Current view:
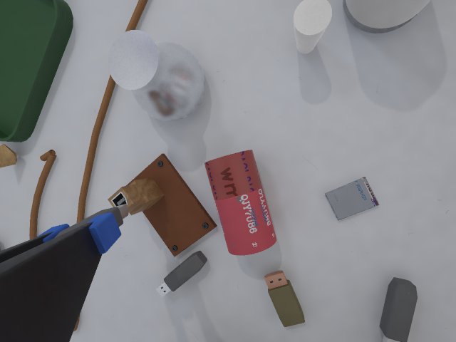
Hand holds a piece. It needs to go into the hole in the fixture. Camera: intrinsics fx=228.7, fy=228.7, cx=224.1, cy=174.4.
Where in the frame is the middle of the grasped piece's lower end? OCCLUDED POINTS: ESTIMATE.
x=122, y=210
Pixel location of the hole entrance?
x=120, y=201
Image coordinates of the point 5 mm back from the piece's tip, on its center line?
x=118, y=213
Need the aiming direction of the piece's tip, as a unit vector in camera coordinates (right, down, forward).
[0.07, -0.17, 0.98]
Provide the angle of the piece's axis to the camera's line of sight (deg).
33.2
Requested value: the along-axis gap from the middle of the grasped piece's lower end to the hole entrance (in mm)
4.3
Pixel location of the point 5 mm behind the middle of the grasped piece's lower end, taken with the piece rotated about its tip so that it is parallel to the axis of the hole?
x=117, y=212
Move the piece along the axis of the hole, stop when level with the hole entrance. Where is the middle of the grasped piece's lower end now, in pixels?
x=127, y=209
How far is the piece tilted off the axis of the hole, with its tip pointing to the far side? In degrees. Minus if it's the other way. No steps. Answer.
7.8
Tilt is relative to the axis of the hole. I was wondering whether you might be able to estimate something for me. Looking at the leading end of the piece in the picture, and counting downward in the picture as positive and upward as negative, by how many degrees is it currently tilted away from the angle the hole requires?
-7.6°
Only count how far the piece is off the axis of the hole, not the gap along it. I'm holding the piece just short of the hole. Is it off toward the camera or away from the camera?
It's off toward the camera.
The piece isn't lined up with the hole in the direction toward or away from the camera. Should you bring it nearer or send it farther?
Farther
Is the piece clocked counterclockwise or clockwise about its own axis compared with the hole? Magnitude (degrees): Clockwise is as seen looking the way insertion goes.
24.2° clockwise
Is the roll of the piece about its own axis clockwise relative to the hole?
yes
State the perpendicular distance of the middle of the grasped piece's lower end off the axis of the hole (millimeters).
6.7
